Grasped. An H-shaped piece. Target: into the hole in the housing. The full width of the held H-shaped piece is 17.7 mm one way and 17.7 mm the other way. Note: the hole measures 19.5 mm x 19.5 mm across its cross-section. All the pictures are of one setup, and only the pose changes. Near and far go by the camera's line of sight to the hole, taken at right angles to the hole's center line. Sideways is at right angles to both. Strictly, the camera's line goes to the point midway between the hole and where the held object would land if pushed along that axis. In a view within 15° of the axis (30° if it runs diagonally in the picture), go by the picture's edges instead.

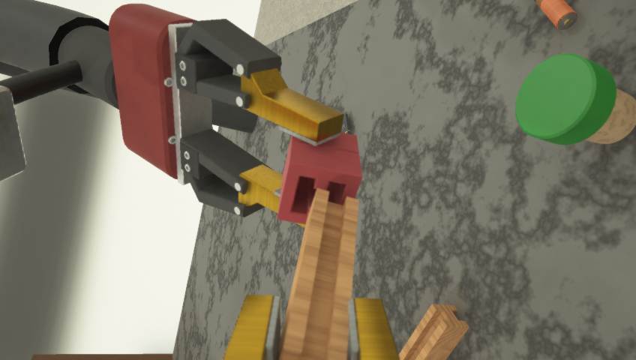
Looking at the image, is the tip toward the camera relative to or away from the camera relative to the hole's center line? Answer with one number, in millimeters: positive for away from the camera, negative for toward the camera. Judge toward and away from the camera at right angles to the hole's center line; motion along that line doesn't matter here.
+2.8
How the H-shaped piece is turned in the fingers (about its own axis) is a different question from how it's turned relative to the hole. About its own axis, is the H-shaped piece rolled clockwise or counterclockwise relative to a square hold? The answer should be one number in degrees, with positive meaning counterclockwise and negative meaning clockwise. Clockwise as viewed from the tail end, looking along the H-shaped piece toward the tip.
-13
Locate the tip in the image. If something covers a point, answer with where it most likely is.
[332, 208]
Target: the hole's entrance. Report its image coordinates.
[318, 199]
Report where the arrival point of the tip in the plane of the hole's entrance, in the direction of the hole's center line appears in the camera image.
[332, 204]

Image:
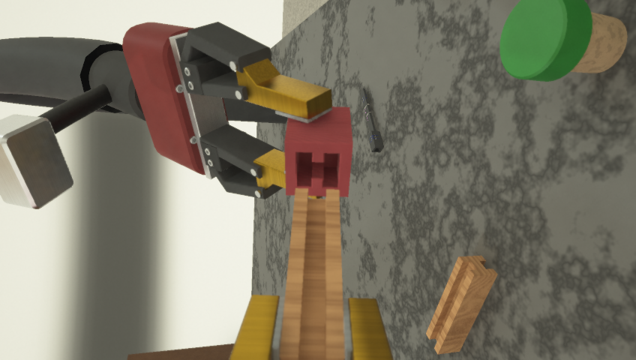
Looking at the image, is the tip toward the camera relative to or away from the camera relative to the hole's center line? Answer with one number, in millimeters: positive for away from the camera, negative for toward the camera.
0.0
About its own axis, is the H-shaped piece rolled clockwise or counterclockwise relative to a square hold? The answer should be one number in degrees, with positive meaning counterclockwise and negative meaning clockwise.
0
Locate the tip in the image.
[316, 204]
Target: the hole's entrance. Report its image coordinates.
[317, 171]
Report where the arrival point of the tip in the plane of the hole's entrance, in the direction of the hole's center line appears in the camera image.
[317, 171]

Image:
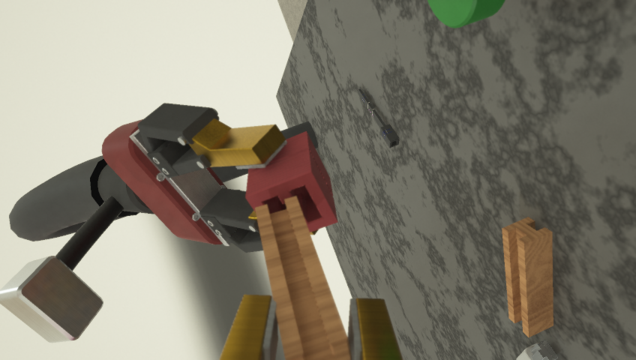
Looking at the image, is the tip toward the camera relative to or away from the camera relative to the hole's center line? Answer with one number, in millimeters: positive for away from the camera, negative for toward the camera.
-0.1
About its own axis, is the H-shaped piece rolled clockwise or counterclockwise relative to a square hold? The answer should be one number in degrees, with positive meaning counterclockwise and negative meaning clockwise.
+12
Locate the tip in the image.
[280, 217]
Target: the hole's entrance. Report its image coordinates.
[293, 210]
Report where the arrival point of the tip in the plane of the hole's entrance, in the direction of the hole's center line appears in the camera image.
[280, 210]

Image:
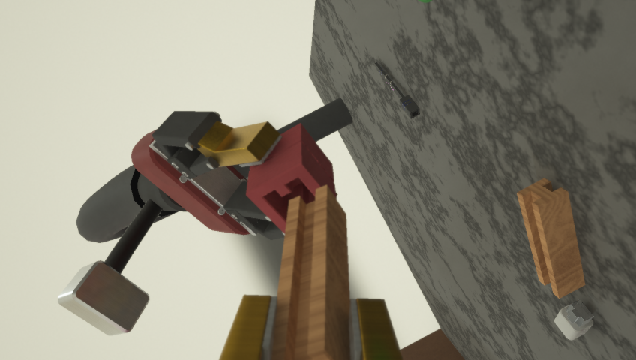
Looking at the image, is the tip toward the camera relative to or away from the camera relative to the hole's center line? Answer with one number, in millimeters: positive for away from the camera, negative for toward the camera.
-8.9
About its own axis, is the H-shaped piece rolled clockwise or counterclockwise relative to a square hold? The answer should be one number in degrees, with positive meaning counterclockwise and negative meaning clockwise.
+30
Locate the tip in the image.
[318, 206]
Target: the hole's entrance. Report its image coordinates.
[292, 201]
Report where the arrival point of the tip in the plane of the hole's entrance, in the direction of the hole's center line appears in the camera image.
[316, 185]

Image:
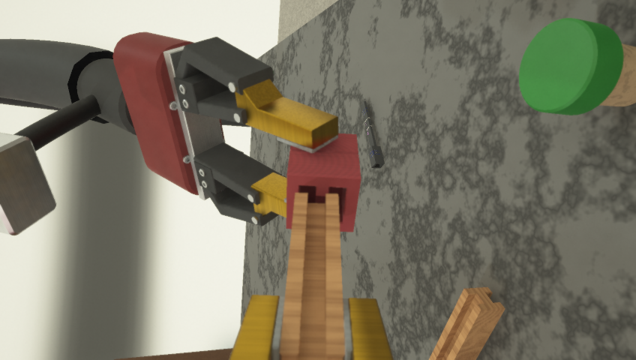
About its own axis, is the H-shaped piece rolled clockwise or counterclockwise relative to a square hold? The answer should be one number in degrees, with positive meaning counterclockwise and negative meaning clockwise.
0
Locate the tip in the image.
[316, 209]
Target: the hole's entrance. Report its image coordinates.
[321, 205]
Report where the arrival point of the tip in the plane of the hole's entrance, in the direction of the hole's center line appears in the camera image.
[316, 205]

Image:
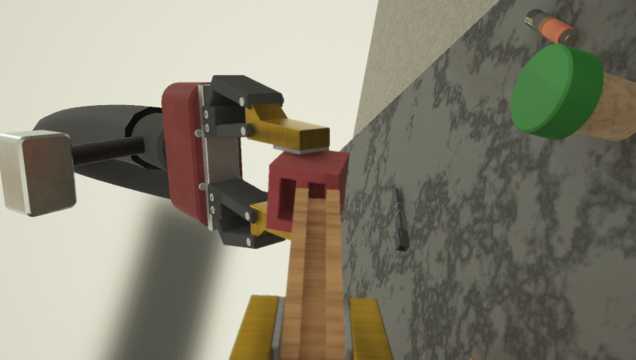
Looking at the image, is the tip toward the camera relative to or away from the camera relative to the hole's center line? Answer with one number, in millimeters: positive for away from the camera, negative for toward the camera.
-5.0
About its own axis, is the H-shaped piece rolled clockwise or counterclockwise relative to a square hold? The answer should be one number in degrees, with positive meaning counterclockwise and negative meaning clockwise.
-1
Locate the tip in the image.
[316, 204]
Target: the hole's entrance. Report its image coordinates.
[301, 202]
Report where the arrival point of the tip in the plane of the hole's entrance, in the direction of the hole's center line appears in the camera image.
[318, 200]

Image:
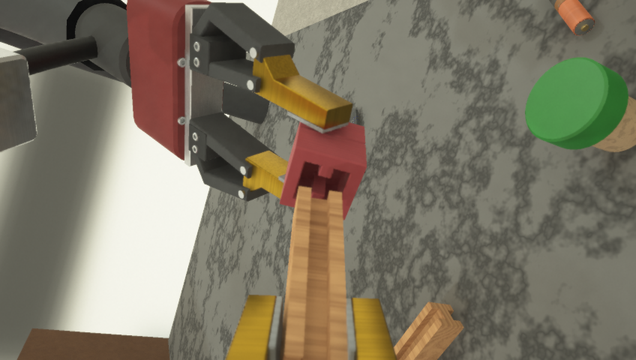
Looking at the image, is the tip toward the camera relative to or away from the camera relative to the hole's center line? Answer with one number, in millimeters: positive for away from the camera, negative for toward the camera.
+4.4
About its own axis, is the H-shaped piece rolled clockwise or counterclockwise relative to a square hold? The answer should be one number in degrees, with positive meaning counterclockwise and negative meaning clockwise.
-8
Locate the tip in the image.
[316, 204]
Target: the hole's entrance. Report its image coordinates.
[321, 186]
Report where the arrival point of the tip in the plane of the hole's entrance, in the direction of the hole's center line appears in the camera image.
[317, 194]

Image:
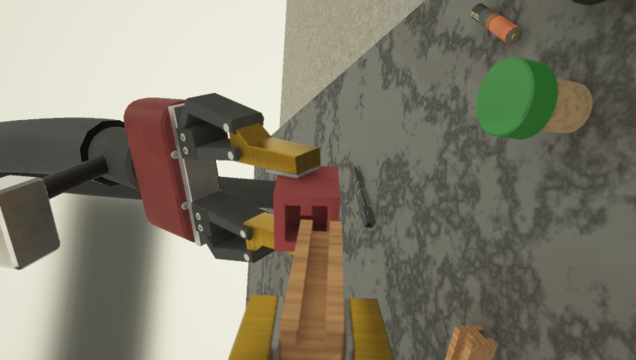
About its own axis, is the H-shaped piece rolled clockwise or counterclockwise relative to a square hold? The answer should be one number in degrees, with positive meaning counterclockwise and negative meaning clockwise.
0
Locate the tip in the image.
[320, 238]
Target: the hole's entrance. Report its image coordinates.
[306, 224]
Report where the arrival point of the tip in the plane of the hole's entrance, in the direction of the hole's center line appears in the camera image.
[320, 225]
